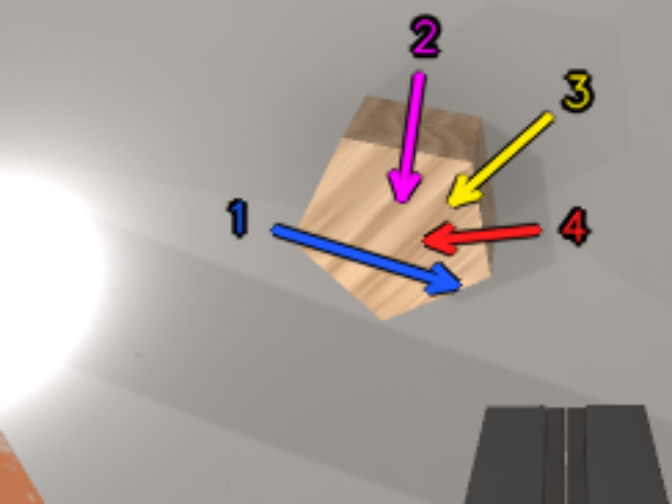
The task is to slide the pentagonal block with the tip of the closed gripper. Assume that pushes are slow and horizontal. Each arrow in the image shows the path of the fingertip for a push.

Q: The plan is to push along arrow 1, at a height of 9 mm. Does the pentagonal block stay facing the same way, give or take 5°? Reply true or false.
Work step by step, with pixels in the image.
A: The push goes from (276, 230) to (454, 285).
In the image, it goes mostly right.
The center of mass is at (405, 203). Projected to the push's height, it's at (410, 188).
The push's line passes below the center of mass.
Pushing right, below the center of mass, turns it counterclockwise.
Answer: false
